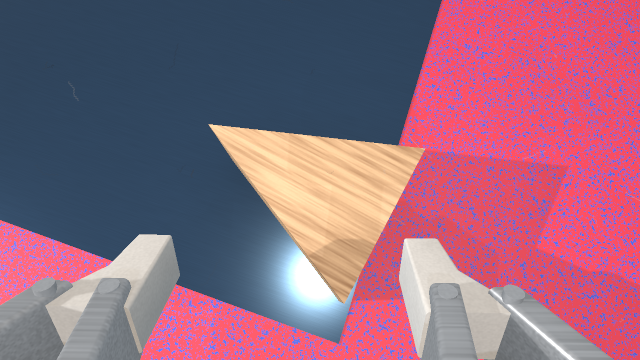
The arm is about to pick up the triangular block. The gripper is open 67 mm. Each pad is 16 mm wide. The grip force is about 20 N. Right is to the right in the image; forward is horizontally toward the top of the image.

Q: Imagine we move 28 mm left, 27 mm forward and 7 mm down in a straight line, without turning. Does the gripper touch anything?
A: No
